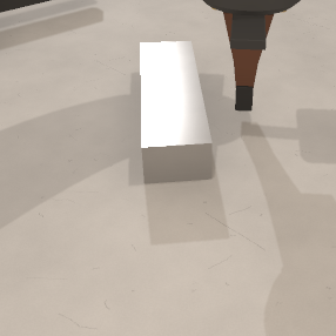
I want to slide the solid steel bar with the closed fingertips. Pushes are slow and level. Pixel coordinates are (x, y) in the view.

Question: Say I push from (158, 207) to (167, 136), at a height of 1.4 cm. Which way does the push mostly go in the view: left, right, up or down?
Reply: up

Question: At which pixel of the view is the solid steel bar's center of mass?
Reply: (171, 101)

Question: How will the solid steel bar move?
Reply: It slides along with almost no turn.
